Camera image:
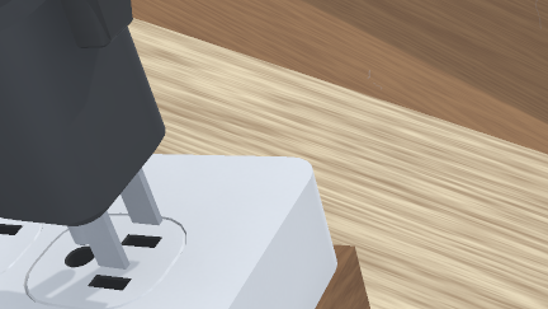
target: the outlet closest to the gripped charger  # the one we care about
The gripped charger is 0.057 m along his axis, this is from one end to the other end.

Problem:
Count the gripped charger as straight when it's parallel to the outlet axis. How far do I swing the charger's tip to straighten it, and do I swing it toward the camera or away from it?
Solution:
2°, toward the camera
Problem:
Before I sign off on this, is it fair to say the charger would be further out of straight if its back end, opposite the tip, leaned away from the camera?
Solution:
No
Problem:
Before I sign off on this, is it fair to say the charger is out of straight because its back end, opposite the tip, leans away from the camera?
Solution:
No
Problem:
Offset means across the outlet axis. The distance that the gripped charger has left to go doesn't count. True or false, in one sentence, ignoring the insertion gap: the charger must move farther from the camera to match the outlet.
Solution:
True, it must move farther from the camera.
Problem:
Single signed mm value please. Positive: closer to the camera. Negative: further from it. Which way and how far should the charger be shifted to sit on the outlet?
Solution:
-2.6
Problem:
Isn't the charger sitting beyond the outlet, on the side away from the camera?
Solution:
No
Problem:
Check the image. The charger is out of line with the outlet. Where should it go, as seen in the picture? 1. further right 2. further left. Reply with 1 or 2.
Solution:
2
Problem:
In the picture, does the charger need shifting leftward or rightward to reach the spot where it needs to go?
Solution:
It needs shifting leftward.
